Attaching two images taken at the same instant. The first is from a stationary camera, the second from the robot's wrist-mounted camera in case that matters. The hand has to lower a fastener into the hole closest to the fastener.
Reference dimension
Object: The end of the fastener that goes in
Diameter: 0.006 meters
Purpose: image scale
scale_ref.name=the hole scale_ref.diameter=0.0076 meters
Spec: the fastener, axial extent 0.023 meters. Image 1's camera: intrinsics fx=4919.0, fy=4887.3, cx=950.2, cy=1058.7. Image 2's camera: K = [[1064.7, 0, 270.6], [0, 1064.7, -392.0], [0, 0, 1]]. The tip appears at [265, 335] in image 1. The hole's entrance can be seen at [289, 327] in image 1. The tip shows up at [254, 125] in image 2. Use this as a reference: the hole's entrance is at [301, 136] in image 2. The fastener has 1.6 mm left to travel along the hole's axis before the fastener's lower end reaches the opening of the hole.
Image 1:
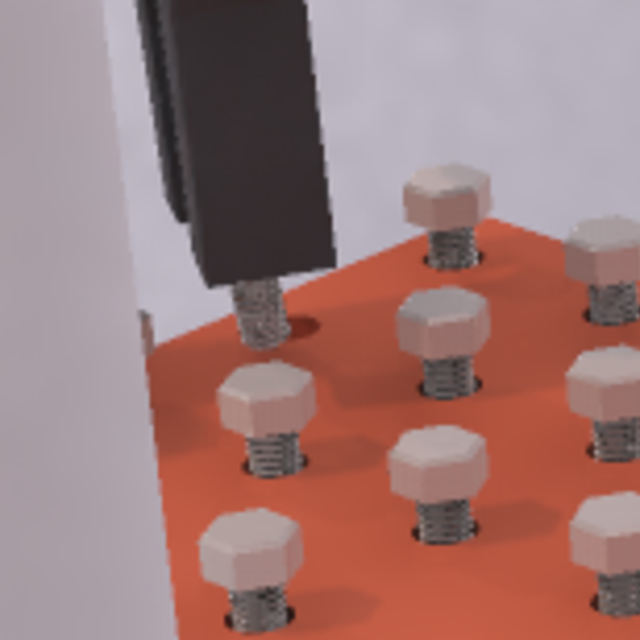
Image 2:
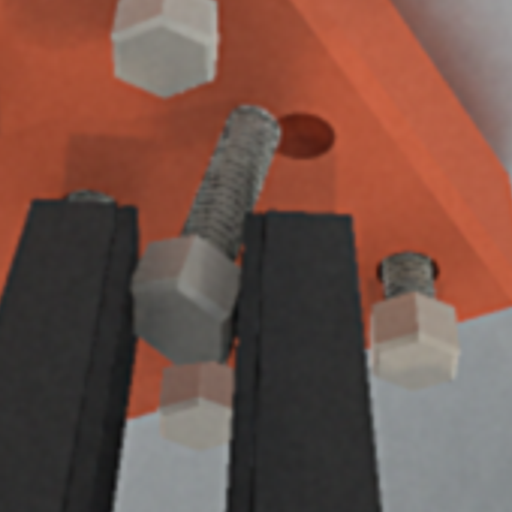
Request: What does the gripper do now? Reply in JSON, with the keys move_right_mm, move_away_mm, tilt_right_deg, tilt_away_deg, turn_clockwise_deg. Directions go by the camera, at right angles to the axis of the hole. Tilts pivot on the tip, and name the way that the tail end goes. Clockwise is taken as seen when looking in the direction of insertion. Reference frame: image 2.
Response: {"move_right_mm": 5.1, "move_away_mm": 3.6, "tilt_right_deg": 15, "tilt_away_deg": 7, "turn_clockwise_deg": 0}
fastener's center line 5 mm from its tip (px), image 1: [258, 302]
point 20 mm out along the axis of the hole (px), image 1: [270, 169]
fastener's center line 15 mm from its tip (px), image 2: [208, 245]
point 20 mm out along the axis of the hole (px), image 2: [300, 326]
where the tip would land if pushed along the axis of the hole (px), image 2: [255, 112]
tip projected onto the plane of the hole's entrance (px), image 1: [267, 348]

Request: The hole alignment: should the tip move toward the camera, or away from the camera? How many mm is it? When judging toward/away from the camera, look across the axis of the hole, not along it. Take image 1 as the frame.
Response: 6 mm away

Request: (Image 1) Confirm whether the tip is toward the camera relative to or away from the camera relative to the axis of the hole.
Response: toward
